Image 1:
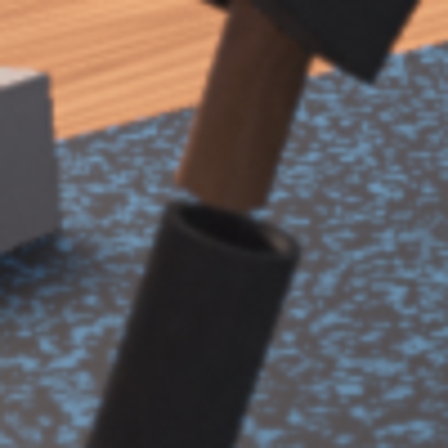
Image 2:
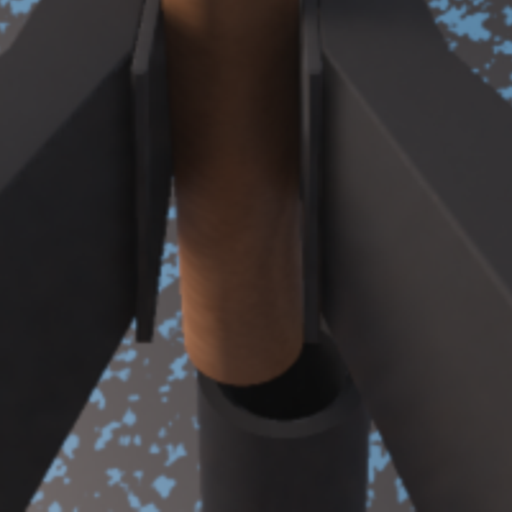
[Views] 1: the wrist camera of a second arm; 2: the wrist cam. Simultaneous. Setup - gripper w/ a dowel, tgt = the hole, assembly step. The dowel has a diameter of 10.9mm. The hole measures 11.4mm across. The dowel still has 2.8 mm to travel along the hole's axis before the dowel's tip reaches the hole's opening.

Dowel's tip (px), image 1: (220, 192)
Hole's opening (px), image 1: (233, 229)
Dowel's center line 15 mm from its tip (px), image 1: (260, 68)
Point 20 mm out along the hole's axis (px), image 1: (289, 63)
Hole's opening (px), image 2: (284, 362)
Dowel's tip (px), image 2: (243, 335)
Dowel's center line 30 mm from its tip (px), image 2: (234, 93)
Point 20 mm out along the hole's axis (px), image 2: (285, 209)
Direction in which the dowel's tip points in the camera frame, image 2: [0.02, 0.83, 0.56]
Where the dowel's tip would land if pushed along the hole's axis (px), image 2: (244, 355)
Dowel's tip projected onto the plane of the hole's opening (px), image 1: (212, 215)
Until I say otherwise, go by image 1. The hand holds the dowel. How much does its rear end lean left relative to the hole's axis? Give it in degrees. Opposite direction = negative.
0.7
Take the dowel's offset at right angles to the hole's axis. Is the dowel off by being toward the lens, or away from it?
Away from the lens, 2.7 mm.
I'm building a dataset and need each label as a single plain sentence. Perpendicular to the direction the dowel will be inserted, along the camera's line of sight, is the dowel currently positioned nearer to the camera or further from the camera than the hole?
It is positioned further from the camera.
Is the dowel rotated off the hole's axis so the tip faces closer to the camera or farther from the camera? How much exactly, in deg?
Closer, 0.6°
